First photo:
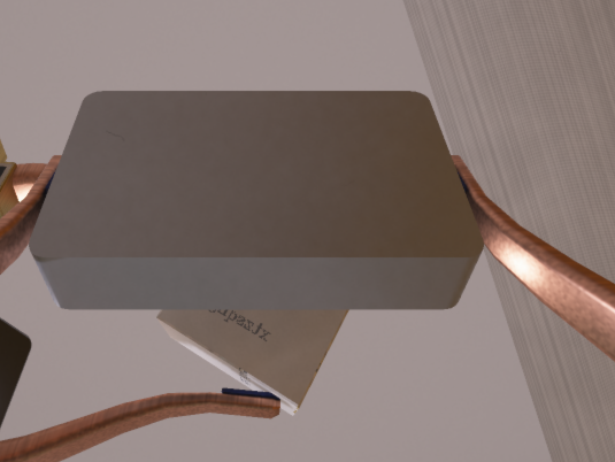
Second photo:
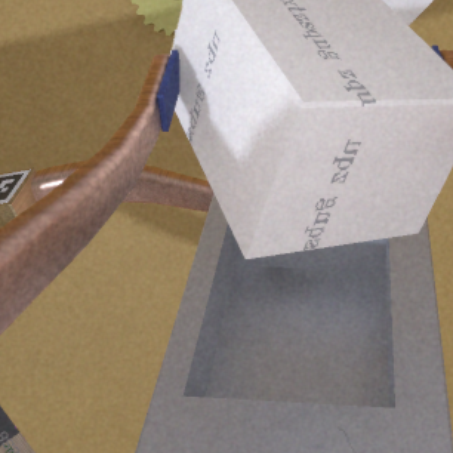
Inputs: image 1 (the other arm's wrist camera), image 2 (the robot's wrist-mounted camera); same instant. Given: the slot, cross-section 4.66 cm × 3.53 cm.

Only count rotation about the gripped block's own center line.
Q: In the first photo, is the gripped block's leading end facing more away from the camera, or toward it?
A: Toward
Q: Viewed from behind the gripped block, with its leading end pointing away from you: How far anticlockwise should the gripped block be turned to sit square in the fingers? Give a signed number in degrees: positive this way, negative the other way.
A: -26
